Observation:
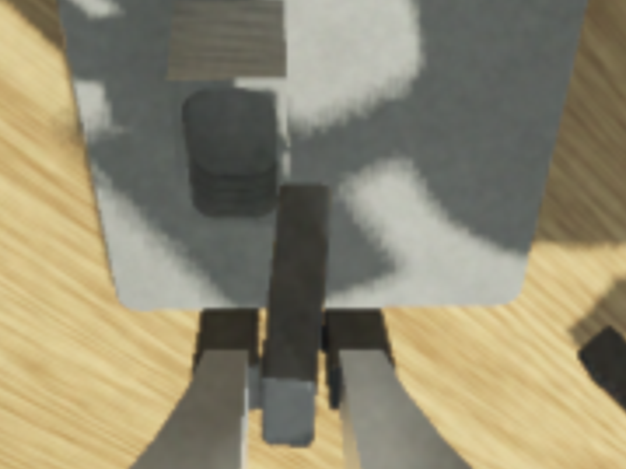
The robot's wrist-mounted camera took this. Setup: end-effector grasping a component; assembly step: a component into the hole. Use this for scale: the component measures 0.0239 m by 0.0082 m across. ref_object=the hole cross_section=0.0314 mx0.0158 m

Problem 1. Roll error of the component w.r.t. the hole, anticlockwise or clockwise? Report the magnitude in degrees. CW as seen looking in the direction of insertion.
1 deg clockwise
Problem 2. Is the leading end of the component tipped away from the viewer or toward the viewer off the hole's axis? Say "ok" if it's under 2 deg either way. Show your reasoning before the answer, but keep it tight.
If it were straight, the component would be seen about 47° from end-on
It's seen about 57° from end-on
Its rear end leans 57 - 47 = 10° away from the viewer, so its leading end points toward the viewer
=> Toward
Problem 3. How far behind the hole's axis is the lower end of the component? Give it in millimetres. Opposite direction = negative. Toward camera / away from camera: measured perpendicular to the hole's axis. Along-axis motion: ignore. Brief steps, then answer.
Leading end at (305, 222), hole at (231, 157)
Gap along the axis ≈ 17.8 mm
Pushed straight in, it lands at (303, 146)
Its miss has a component of 11.1 px toward the viewer
Scale that way ≈ 4.18 px/mm
Offset = 11.1 / 4.18 = 2.7 mm
=> -2.7
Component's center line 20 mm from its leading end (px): (295, 331)
